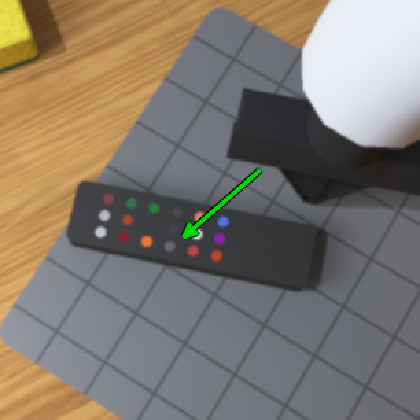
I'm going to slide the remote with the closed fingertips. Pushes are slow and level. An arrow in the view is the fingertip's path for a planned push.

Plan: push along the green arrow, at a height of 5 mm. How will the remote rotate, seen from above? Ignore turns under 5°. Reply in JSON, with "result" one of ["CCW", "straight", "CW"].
{"result": "straight"}
